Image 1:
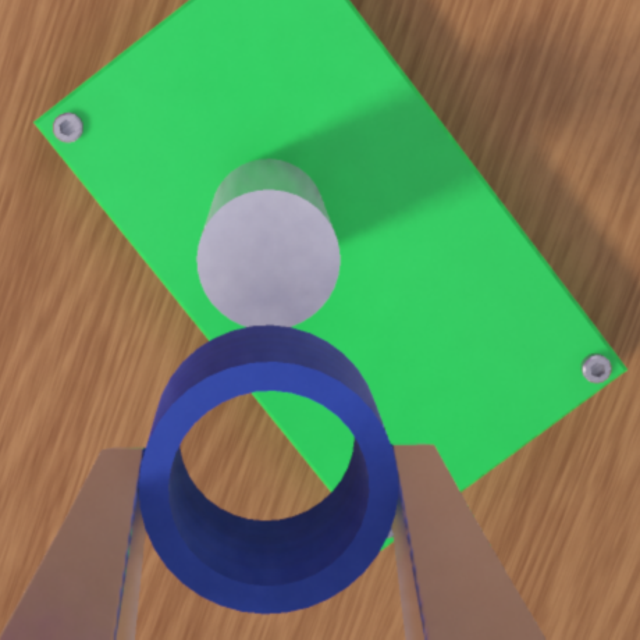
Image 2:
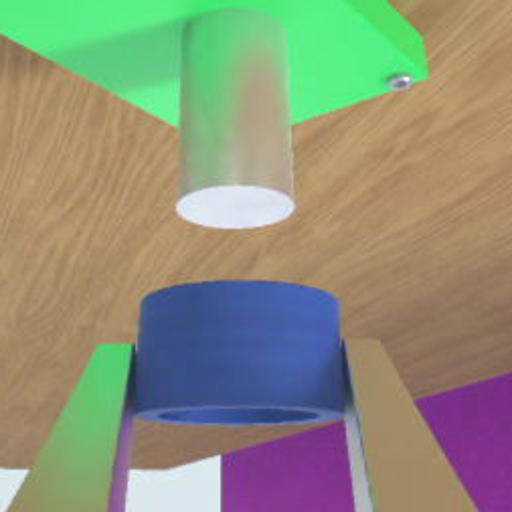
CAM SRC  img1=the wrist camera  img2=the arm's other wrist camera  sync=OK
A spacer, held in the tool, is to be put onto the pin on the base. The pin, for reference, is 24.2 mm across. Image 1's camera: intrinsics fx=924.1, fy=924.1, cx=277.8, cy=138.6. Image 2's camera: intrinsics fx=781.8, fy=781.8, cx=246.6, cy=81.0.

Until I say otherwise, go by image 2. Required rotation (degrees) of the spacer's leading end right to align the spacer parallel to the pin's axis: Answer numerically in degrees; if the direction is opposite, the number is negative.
-1
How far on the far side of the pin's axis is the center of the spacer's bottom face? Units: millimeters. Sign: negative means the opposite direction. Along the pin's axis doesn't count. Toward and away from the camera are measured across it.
-20.0
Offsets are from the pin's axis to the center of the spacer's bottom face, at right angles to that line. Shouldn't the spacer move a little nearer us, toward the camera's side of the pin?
No
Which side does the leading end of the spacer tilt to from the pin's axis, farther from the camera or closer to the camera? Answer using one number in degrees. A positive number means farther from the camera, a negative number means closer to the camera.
-2
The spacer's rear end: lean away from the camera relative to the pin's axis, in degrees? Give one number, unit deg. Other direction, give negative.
2
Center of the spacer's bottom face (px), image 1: [267, 435]
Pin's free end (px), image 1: [268, 260]
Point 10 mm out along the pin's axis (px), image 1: [268, 275]
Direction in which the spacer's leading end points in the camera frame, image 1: [-0.03, -0.07, 1.00]
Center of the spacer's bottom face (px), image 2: [239, 304]
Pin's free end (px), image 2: [235, 208]
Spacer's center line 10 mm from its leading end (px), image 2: [239, 367]
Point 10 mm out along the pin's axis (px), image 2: [235, 256]
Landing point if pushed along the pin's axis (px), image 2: [237, 168]
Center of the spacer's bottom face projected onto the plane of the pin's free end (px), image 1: [266, 375]
